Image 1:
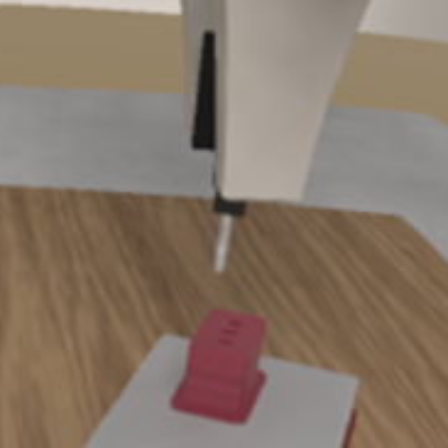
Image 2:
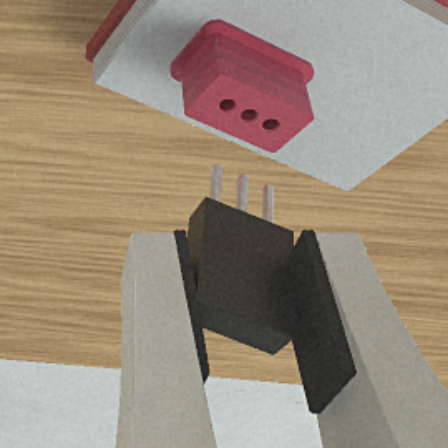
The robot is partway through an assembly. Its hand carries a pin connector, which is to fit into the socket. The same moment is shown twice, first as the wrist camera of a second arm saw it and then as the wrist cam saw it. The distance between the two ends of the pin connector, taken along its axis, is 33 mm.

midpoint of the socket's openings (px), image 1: x=229, y=330
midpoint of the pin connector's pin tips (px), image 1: x=218, y=266
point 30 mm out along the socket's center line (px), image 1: x=251, y=185
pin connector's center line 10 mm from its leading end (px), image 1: x=227, y=216
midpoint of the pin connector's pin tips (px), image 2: x=242, y=178
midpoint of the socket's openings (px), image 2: x=248, y=115
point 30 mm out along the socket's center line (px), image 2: x=270, y=244
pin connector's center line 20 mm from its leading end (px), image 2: x=239, y=261
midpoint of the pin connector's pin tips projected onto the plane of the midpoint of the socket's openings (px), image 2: x=235, y=129
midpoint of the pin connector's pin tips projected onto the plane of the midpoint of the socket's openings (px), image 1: x=209, y=326
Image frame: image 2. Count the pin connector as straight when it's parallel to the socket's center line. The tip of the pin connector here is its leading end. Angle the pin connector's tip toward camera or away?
toward
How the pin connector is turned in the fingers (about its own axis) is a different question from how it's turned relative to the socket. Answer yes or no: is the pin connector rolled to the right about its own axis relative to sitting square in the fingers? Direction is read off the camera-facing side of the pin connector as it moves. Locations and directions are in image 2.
yes
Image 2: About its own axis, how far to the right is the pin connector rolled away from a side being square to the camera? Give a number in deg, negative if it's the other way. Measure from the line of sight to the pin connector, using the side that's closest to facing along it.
27
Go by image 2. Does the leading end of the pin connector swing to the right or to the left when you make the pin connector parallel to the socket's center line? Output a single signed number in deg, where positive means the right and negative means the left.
-7
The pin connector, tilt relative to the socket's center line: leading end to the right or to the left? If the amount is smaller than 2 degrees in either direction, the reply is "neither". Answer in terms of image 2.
right
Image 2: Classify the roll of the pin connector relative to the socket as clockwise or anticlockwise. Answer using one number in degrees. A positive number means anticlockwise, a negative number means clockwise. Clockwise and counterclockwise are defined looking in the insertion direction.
9
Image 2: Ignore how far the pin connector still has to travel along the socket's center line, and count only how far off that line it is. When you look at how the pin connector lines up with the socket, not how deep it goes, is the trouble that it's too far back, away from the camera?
Yes
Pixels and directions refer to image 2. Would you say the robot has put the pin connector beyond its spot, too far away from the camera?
Yes
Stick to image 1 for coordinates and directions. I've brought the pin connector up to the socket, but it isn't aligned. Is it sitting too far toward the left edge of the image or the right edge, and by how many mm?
The left edge, 4.0 mm
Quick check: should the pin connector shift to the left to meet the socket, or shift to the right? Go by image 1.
It should shift to the right.
